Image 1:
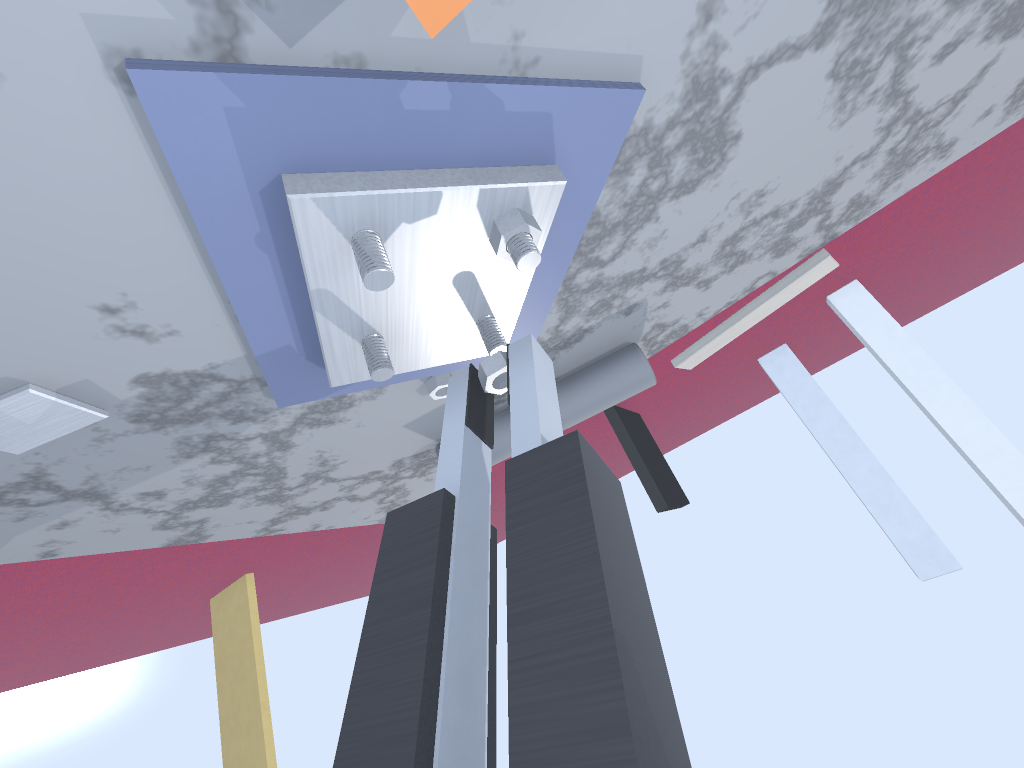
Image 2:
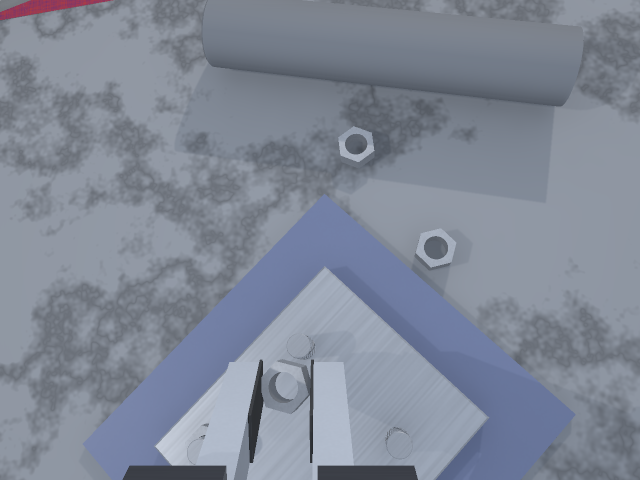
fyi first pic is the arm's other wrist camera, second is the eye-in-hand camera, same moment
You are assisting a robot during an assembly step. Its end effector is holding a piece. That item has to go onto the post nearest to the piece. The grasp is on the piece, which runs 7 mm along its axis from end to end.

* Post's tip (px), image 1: (499, 352)
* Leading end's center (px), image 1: (496, 365)
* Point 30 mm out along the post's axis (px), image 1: (531, 423)
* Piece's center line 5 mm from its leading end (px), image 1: (502, 376)
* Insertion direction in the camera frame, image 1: [-0.37, -0.83, 0.42]
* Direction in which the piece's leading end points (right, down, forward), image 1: [-0.40, -0.74, 0.54]
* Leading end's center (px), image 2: (289, 384)
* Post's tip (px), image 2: (298, 345)
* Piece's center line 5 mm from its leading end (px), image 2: (284, 386)
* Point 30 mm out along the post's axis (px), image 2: (282, 340)
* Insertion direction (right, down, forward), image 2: [0.10, 0.24, 0.97]
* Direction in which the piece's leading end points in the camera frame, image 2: [0.21, 0.13, 0.97]
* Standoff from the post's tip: 10.4 mm
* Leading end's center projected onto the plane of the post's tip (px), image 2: (294, 383)
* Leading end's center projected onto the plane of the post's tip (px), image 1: (485, 340)

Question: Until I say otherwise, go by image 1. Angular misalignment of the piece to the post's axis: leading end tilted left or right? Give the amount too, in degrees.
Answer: Left, 4.1 degrees

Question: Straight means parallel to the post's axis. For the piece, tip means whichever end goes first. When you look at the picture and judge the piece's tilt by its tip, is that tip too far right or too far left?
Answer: The tip is too far left.

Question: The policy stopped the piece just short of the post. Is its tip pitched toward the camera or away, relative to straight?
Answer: Its tip is pitched away from the camera.

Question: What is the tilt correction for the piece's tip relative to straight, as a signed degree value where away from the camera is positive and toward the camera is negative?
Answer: -7.9°

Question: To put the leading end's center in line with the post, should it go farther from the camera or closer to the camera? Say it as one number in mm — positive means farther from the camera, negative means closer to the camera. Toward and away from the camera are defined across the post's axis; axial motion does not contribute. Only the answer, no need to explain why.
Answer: 11.0

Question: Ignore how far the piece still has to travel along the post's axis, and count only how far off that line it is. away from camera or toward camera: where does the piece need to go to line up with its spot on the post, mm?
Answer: away from camera, 11.0 mm

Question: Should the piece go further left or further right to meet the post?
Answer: right

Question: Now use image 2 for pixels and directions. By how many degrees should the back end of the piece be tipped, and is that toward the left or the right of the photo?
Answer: 6.5°, toward the right.
